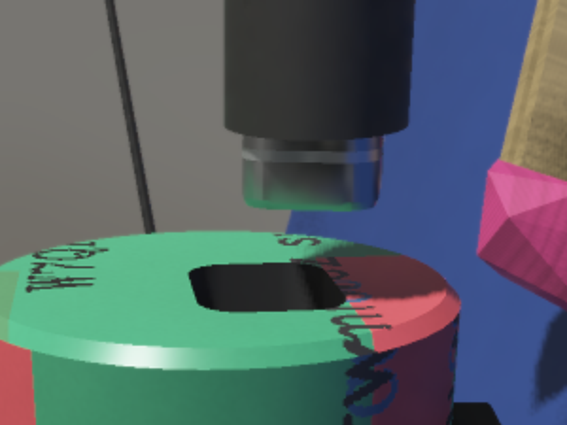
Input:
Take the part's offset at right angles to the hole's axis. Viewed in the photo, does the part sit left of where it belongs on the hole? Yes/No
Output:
No
